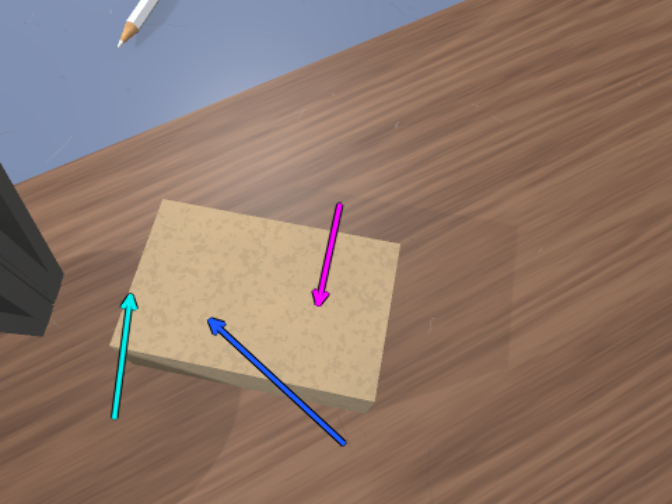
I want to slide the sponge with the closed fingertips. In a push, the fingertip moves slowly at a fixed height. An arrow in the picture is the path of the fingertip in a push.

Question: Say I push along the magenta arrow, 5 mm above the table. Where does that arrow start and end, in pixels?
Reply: From (339, 205) to (318, 303)

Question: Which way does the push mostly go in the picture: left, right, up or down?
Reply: down

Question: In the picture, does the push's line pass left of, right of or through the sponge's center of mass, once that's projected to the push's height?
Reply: Right of it

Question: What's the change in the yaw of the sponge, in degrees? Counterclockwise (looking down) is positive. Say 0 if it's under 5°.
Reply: -23
